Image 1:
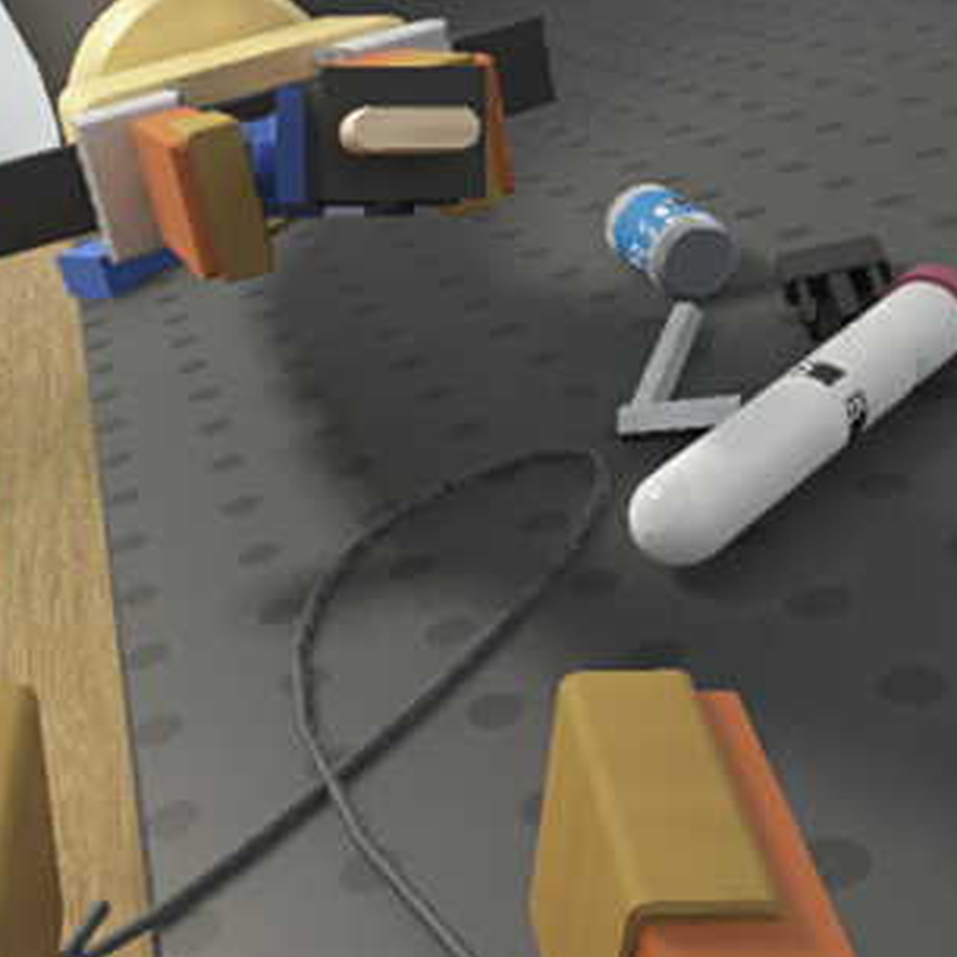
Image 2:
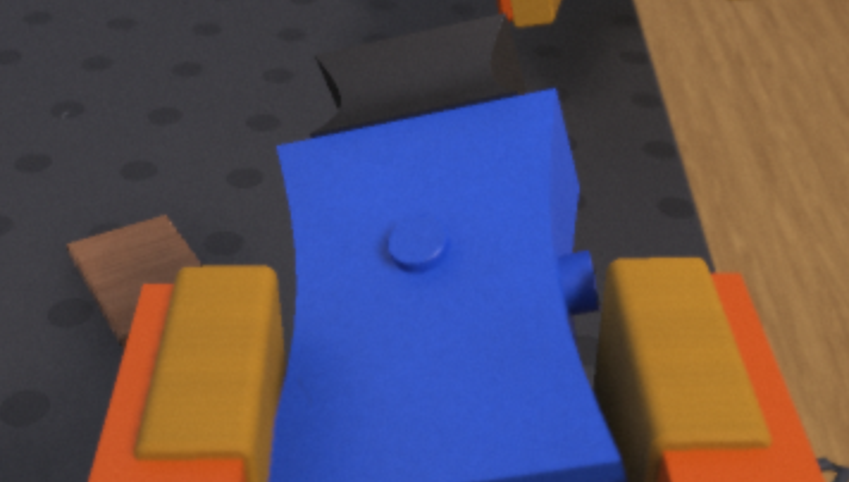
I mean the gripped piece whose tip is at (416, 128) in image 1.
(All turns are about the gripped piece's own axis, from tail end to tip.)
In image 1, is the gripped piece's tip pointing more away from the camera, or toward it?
Toward
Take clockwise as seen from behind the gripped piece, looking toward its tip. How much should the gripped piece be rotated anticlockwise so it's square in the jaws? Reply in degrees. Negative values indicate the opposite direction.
-15
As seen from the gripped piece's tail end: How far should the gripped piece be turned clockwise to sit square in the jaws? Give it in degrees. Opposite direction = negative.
15
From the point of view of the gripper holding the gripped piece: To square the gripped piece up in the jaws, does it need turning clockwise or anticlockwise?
Clockwise
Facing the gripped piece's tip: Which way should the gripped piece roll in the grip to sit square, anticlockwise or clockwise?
Anticlockwise
